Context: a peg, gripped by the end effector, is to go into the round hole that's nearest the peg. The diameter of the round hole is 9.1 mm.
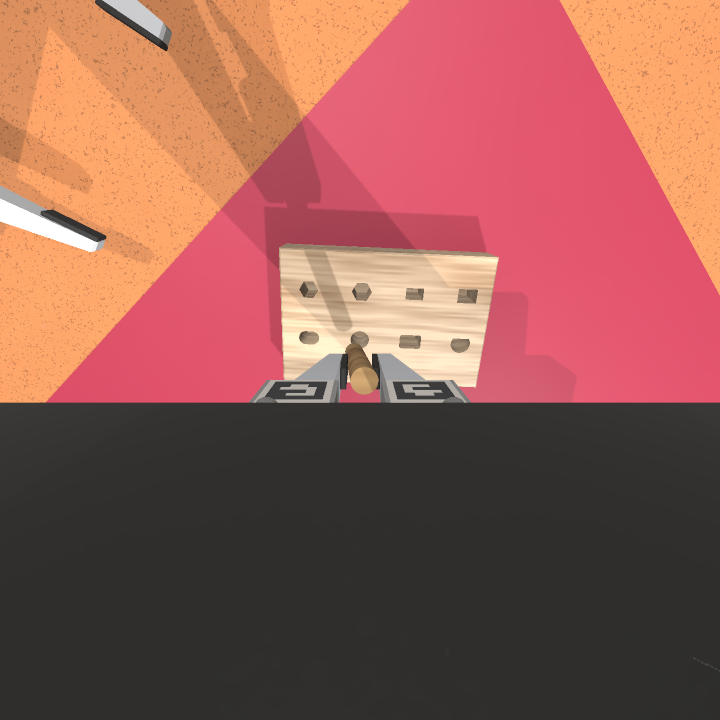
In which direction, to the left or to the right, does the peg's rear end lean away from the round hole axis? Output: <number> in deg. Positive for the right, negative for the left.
+3

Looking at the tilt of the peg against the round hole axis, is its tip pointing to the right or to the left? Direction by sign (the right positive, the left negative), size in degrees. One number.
-3

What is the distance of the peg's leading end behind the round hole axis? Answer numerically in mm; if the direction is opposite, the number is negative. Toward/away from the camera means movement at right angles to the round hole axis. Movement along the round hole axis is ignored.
+2

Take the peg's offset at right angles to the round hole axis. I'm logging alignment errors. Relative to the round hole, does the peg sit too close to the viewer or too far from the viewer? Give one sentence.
It sits too far from the viewer.

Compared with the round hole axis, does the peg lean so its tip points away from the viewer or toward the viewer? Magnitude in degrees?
14° away

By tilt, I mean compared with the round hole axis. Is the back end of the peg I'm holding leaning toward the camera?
Yes.

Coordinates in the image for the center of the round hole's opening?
[359, 339]

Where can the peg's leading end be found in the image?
[354, 351]

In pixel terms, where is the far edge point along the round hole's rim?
[359, 348]

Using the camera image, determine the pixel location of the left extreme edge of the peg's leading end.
[345, 351]

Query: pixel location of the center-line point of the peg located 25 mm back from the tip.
[356, 359]

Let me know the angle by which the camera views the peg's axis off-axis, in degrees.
8

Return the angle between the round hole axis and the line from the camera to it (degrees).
19

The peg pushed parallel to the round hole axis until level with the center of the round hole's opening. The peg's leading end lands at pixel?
[354, 343]

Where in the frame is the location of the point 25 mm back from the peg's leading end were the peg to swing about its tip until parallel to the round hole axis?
[353, 373]
